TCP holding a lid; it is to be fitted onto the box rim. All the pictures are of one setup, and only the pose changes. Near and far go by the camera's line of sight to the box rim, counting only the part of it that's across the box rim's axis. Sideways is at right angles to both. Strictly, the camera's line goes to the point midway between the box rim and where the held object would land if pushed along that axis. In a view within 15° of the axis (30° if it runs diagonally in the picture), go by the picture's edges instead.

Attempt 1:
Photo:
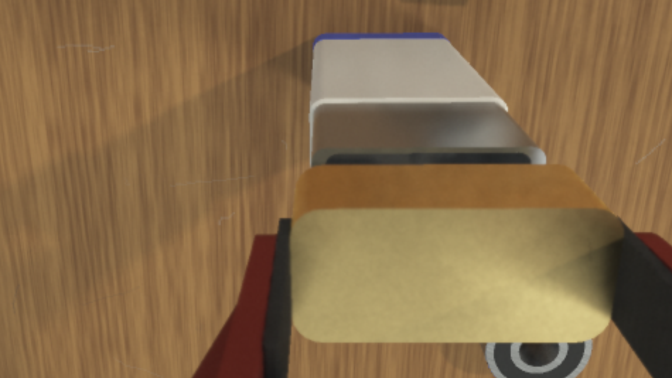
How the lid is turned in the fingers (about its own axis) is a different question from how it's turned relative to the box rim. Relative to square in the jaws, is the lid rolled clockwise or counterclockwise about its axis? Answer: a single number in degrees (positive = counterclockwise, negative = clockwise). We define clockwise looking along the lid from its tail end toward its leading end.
0
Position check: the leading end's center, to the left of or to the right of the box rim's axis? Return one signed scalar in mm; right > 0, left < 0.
-0.4
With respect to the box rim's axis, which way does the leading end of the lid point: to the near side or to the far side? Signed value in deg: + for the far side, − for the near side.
0
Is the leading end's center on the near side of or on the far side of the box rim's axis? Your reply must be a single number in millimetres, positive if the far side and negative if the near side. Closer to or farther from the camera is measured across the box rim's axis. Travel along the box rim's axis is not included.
-0.3
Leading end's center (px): (435, 224)

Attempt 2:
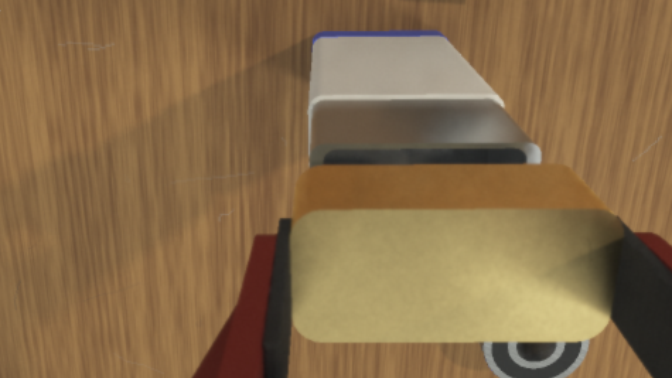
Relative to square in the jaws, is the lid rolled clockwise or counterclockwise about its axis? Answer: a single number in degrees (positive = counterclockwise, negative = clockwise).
0
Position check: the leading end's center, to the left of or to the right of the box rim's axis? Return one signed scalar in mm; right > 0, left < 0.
-0.2
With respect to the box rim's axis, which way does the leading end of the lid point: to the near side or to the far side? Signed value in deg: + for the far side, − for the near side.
0
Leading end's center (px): (435, 224)
